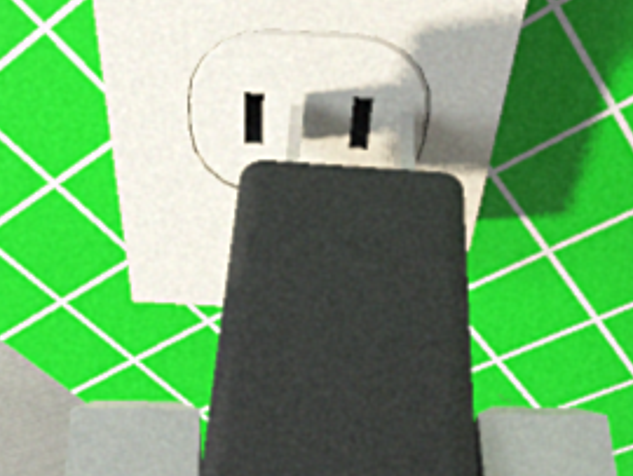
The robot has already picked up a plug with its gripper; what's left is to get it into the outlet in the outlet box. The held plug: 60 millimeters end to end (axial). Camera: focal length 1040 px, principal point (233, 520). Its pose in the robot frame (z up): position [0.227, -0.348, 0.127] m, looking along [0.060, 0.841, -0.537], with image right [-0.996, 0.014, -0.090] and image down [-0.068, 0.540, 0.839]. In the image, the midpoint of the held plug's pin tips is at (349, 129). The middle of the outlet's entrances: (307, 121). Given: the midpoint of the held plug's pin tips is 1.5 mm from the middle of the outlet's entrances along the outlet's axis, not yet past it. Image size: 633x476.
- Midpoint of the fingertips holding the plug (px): (329, 441)
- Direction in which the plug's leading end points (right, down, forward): [0.09, -0.84, 0.54]
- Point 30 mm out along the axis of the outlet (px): (292, 304)
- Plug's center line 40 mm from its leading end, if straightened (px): (337, 391)
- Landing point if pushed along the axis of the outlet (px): (349, 121)
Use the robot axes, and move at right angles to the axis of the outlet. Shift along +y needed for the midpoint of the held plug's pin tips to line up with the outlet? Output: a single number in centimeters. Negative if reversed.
0.02
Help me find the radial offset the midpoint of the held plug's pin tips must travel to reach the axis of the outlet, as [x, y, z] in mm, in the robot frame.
[5.0, 0.2, 0.0]
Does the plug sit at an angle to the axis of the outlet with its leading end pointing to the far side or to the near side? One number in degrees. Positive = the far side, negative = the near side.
0
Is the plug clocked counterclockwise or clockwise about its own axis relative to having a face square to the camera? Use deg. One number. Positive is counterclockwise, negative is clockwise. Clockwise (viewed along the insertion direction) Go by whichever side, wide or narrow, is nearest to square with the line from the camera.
-4
